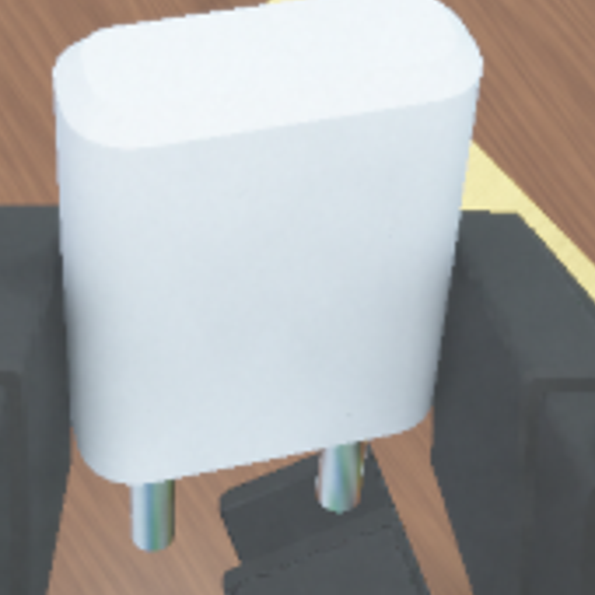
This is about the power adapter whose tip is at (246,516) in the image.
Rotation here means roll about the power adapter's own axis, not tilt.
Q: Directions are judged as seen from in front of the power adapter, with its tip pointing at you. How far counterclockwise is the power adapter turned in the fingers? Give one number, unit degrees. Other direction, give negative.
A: -15

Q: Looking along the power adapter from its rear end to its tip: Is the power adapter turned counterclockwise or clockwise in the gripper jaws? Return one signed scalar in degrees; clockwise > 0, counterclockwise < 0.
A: -15

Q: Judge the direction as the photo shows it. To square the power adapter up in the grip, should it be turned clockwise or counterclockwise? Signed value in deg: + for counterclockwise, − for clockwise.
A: -15

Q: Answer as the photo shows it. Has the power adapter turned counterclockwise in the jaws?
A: yes
